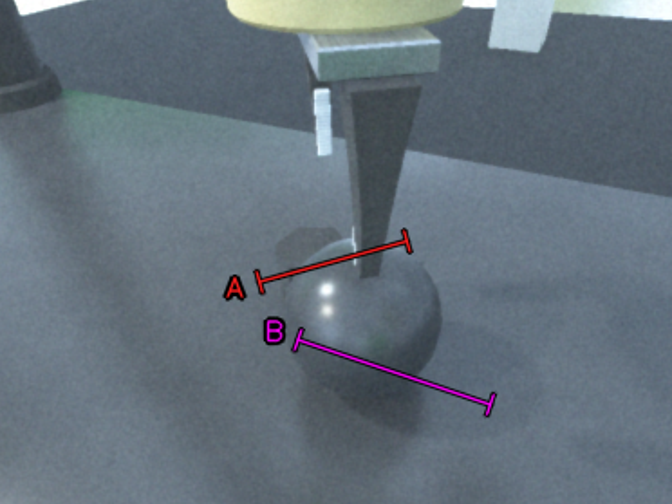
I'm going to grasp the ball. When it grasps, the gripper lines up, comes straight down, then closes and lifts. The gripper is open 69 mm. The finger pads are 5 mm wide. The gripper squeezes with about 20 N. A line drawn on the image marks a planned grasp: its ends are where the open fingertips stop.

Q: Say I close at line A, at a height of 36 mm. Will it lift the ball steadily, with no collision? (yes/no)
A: no
